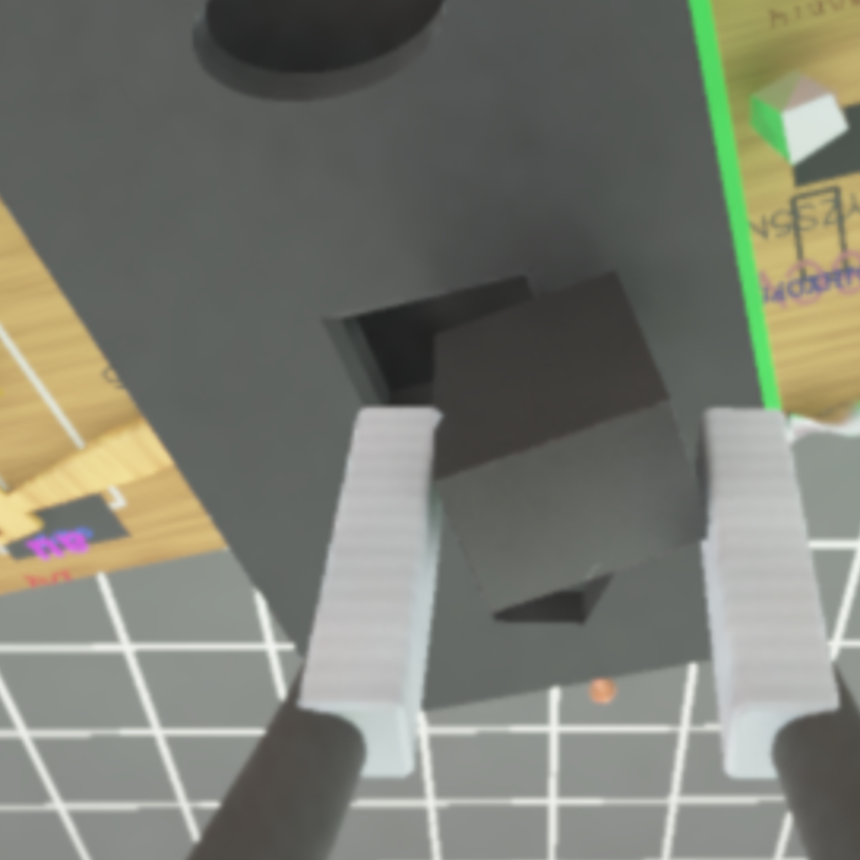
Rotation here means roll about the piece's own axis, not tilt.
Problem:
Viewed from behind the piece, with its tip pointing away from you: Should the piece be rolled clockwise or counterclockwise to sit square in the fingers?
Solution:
clockwise

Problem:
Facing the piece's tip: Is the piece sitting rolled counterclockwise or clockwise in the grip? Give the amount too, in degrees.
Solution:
clockwise, 19°

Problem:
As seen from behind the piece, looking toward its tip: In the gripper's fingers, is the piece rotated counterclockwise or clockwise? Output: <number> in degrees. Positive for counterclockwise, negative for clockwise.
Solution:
19

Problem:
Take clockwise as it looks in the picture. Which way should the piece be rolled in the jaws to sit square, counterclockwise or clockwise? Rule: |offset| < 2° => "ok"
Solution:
clockwise
